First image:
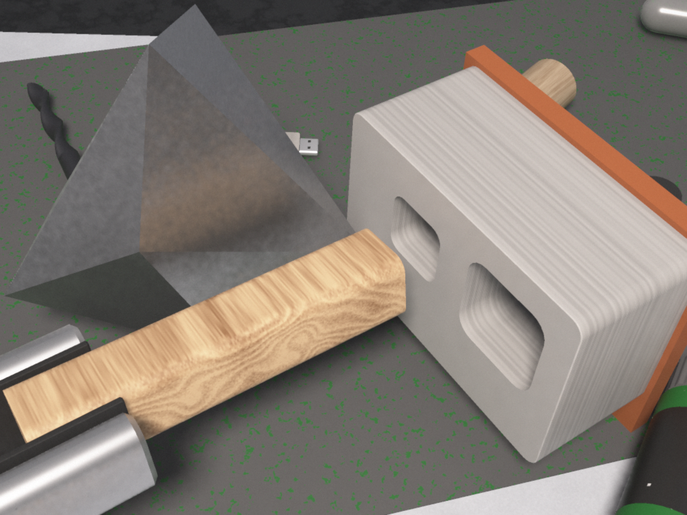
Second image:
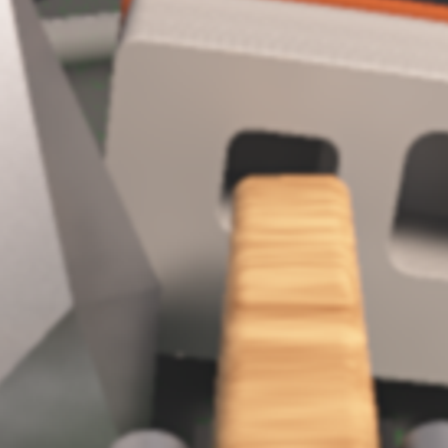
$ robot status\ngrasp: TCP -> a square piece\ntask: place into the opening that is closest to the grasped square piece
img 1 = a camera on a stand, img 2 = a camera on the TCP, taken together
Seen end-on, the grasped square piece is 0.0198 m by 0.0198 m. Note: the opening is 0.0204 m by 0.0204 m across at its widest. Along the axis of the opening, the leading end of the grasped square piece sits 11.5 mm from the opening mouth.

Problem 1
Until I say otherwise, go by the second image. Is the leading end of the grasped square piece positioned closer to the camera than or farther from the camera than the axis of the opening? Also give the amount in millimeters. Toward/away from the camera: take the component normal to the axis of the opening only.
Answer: farther, 3.9 mm
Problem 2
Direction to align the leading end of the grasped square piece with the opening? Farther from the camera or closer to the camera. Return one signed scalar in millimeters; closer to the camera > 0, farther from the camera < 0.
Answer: 3.9
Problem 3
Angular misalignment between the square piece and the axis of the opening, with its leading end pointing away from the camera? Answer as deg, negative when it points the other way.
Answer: 0
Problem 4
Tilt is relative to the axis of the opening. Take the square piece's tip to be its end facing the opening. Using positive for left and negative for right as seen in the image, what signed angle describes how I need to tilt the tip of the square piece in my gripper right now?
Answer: 2°
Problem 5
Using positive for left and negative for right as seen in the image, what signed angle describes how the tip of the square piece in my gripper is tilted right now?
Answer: -2°
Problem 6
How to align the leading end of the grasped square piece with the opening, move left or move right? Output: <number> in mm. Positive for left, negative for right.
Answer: 1.6
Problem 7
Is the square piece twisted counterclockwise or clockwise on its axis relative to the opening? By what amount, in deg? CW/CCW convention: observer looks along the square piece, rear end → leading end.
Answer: counterclockwise, 10 degrees
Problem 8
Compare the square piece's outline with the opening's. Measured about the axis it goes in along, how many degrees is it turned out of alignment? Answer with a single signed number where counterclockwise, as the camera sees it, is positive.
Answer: +10 degrees
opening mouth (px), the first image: [414, 239]
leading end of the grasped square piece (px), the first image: [384, 270]
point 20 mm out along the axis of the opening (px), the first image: [353, 268]
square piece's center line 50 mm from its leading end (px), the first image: [217, 348]
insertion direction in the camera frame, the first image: [0.83, -0.39, 0.40]
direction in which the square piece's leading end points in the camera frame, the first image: [0.84, -0.38, 0.37]
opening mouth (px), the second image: [278, 186]
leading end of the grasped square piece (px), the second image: [291, 230]
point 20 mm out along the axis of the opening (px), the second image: [282, 230]
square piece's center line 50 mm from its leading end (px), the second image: [294, 376]
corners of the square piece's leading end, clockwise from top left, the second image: [231, 178], [349, 175], [349, 281], [236, 284]
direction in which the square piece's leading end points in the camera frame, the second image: [-0.04, -0.46, 0.89]
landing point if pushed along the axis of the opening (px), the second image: [289, 205]
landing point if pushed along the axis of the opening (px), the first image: [418, 253]
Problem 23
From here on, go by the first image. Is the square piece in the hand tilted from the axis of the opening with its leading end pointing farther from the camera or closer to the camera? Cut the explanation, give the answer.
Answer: closer
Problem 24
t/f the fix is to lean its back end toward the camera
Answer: true
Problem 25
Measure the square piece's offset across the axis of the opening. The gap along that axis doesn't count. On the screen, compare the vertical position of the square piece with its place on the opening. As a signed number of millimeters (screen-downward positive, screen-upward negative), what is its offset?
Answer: +3.9 mm
